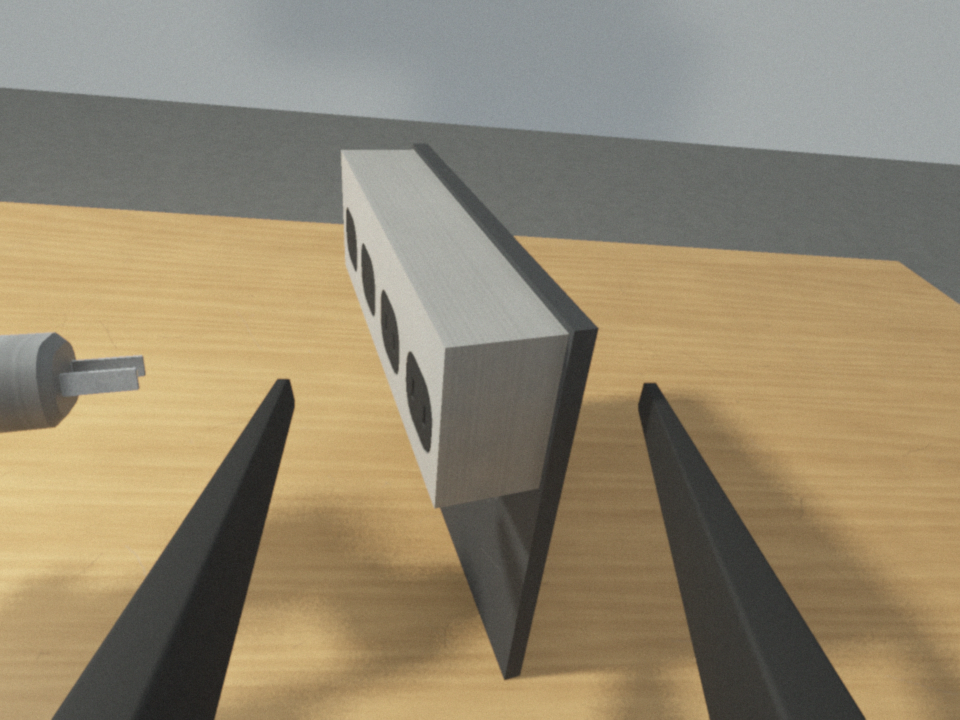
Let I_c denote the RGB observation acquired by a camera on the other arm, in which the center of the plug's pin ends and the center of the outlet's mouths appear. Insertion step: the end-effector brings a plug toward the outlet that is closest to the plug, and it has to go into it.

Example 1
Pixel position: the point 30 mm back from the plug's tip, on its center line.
(19, 381)
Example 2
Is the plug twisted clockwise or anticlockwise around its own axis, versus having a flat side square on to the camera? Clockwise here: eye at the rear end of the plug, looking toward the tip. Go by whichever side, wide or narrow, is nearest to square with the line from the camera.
clockwise
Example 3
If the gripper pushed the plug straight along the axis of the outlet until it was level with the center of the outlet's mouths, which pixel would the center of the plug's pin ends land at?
(389, 345)
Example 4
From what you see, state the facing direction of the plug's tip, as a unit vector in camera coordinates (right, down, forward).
[0.94, -0.08, 0.33]
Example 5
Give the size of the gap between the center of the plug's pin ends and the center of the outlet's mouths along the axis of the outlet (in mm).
73 mm
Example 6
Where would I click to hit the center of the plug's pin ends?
(141, 372)
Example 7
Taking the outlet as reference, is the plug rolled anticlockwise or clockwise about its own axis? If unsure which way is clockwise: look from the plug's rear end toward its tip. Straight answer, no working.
anticlockwise
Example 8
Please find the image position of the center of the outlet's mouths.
(389, 332)
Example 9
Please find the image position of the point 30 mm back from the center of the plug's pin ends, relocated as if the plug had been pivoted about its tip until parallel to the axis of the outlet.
(21, 384)
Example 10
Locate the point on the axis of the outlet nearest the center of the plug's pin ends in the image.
(137, 357)
